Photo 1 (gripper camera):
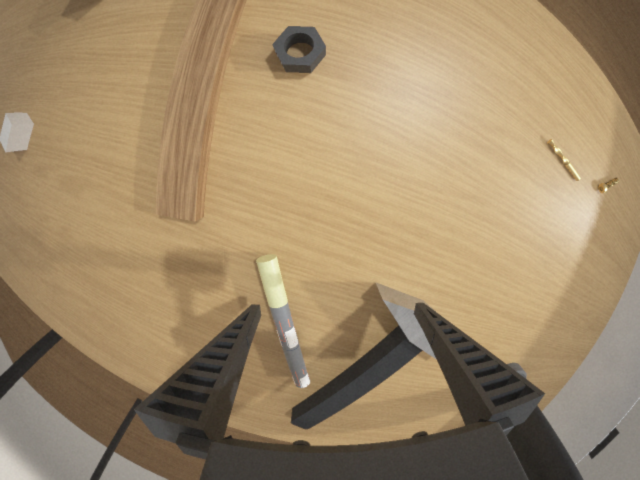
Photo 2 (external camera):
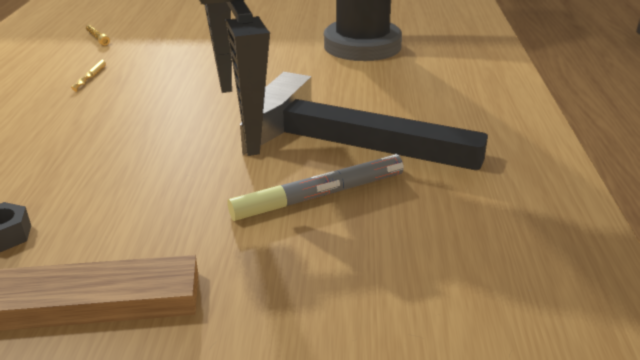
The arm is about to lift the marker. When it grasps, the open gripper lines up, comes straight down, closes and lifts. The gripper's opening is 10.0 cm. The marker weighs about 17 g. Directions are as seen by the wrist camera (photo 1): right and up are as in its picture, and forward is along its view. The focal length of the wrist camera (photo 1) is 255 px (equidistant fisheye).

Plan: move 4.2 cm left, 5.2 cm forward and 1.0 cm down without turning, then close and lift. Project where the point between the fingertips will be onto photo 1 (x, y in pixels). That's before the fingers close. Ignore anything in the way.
(284, 305)

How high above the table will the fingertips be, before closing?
0.5 cm

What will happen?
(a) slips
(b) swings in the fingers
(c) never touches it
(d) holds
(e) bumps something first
d
